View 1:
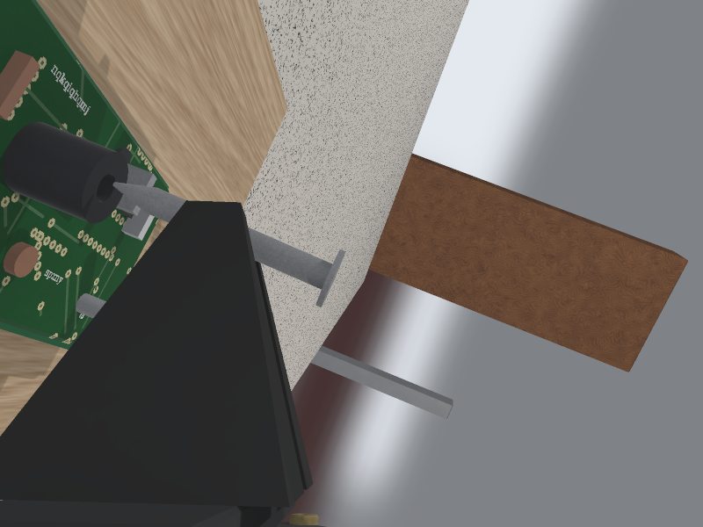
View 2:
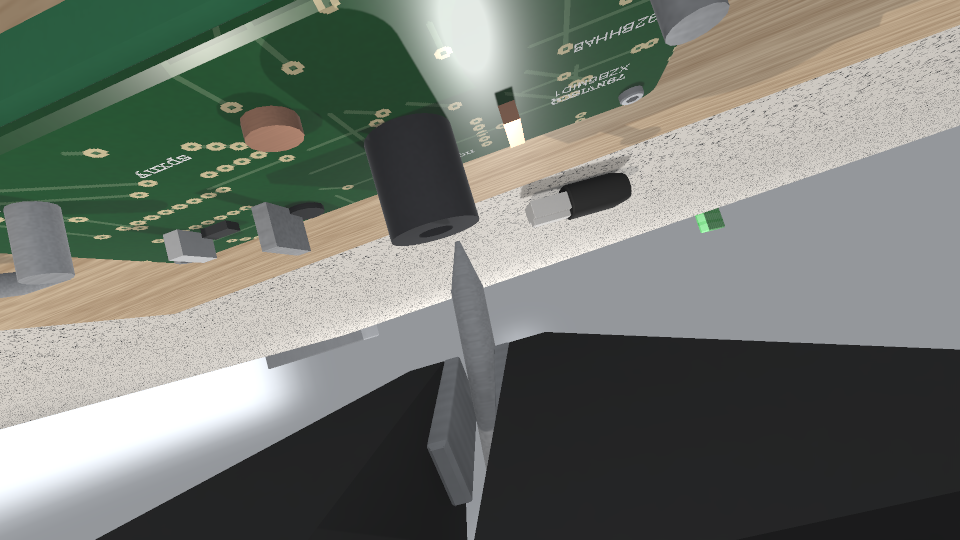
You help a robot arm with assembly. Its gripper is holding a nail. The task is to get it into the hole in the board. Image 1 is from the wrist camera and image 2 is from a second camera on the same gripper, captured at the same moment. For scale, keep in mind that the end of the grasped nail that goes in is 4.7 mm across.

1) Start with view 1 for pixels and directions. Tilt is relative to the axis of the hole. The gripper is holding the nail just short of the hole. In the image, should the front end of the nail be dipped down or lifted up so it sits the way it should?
down
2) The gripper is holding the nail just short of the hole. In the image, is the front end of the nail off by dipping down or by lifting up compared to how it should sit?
up
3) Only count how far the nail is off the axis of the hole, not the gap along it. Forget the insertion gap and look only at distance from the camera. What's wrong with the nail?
Too close to the camera.
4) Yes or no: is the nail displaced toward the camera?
Yes
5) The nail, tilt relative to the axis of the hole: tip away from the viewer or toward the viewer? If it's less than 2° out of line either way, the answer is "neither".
Toward
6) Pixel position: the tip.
[114, 183]
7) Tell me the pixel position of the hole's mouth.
[106, 188]
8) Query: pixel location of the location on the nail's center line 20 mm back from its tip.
[222, 231]
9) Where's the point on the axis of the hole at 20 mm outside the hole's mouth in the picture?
[210, 229]
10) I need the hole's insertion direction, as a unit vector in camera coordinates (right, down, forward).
[-0.93, -0.37, 0.09]
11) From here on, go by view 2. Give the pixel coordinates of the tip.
[457, 241]
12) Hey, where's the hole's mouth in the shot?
[436, 231]
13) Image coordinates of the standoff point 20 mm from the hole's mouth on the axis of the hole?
[475, 365]
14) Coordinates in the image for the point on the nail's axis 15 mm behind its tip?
[478, 343]
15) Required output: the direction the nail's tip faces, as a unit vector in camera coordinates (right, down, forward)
[-0.20, -0.98, 0.08]
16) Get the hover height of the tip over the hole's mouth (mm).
2.2
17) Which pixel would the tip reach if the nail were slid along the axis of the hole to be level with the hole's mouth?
[453, 226]
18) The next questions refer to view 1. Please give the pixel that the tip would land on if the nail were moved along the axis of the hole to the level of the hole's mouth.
[102, 179]
